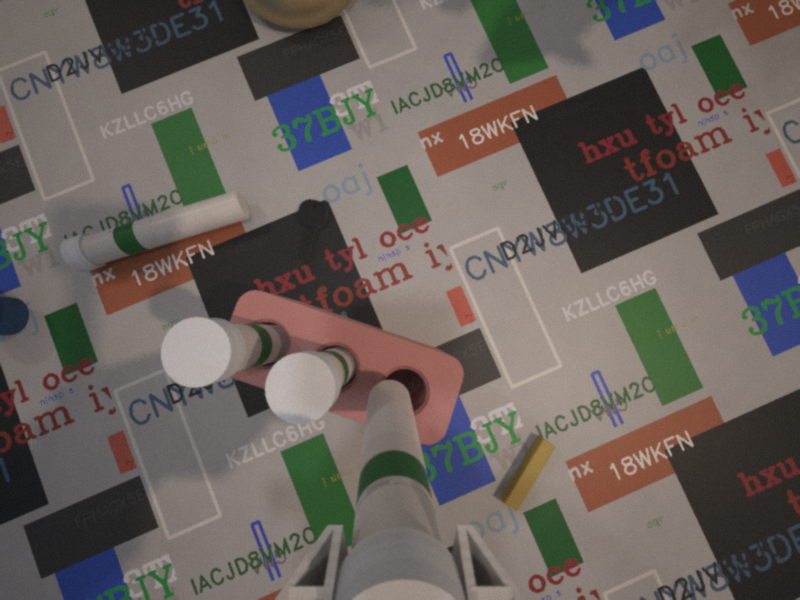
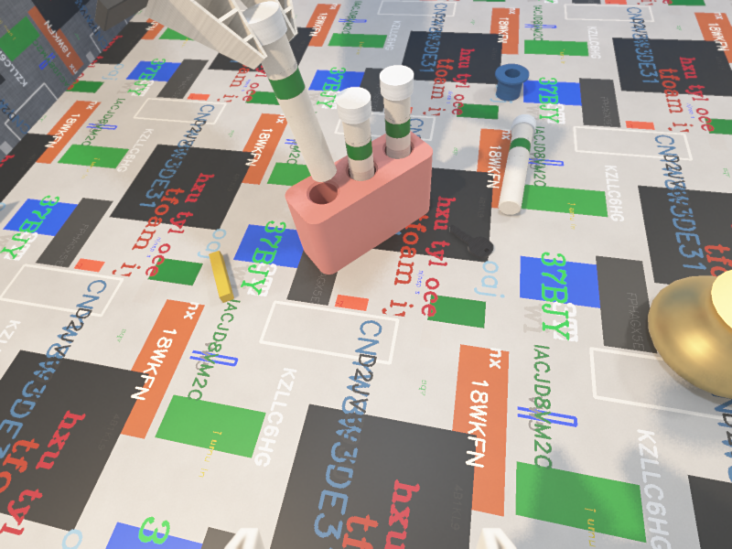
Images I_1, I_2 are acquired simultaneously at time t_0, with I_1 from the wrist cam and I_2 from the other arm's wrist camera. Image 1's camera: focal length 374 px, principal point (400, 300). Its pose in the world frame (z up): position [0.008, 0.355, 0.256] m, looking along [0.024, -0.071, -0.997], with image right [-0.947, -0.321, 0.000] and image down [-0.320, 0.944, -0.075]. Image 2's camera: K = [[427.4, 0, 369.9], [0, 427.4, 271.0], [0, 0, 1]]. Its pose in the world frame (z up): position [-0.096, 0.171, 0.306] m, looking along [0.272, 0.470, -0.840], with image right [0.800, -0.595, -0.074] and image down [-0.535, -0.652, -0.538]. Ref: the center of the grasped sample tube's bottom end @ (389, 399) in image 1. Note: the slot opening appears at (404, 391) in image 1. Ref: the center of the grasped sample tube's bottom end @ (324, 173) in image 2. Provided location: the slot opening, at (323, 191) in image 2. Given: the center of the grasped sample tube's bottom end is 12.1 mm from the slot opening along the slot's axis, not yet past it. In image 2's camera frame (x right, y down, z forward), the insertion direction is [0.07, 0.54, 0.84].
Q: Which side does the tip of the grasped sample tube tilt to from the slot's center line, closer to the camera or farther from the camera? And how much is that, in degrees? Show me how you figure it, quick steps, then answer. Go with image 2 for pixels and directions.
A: If it were straight, the grasped sample tube would be seen about 47° from end-on
It's seen about 51° from end-on
Its back end leans 51 - 47 = 4° farther from the camera, so its tip points closer to the camera
=> 4° closer
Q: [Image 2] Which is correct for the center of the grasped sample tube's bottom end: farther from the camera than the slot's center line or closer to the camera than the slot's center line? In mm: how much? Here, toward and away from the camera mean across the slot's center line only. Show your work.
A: Tip at (324, 173), slot at (323, 191)
Gap along the axis ≈ 12.1 mm
Pushed straight in, it lands at (327, 185)
Its miss has a component of 5.6 px farther from the camera
Scale that way ≈ 0.95 px/mm
Offset = 5.6 / 0.95 = 5.9 mm
=> 5.9 mm farther
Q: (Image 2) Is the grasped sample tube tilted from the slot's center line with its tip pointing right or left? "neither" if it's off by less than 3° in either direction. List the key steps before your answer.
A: Tip at (324, 173)
50 mm back along its center line: (301, 116)
If it were straight, that would be at (311, 117)
The difference has a component of 10.4 px left
At about 1.55 px/mm, that's 10.4 / 1.55 = 6.7 mm
Its back end leans asin(6.7 / 50) = 8° that way, so its tip points right
=> right
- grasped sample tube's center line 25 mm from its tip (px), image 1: (390, 421)
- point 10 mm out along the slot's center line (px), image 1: (404, 395)
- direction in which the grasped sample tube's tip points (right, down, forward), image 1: [-0.05, -0.07, 1.00]
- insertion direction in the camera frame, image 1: [0.00, 0.08, 1.00]
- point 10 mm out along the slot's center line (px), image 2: (320, 182)
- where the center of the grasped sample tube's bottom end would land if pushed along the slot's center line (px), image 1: (389, 394)
